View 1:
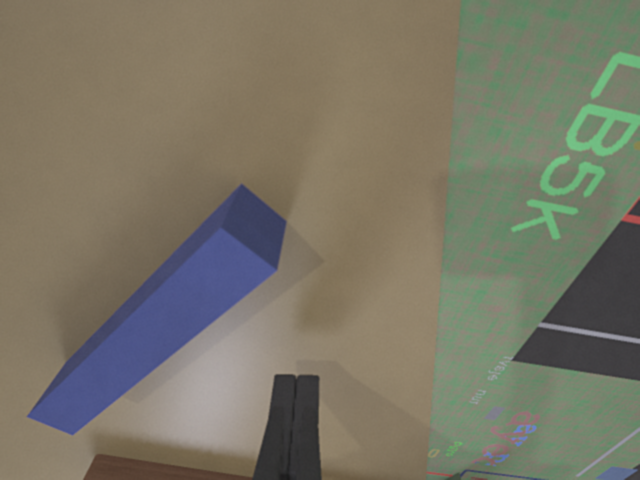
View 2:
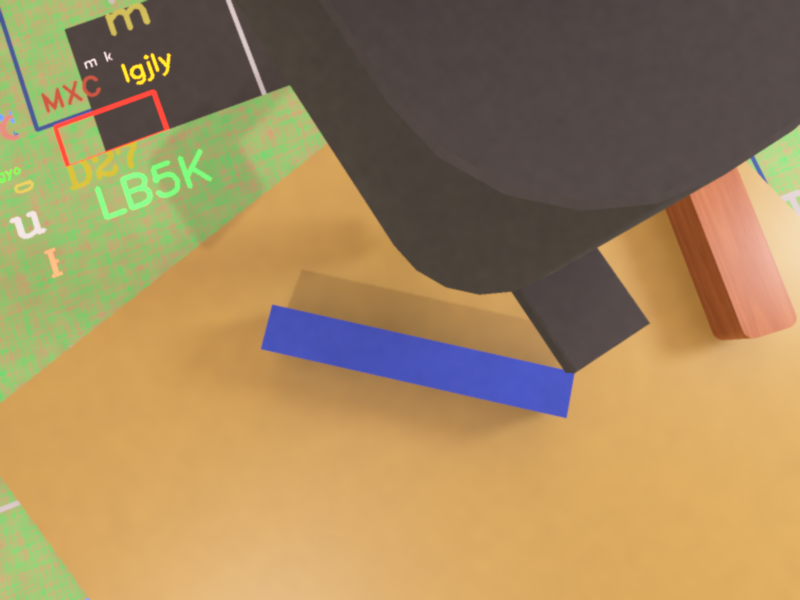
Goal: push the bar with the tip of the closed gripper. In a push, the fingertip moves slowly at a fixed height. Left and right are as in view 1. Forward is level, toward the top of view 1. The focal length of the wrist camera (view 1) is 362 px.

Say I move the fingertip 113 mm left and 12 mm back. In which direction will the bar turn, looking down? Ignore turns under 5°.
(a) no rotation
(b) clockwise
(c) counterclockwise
b

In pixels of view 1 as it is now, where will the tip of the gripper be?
(20, 394)

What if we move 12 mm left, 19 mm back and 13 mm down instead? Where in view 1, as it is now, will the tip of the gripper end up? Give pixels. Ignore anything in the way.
(273, 383)
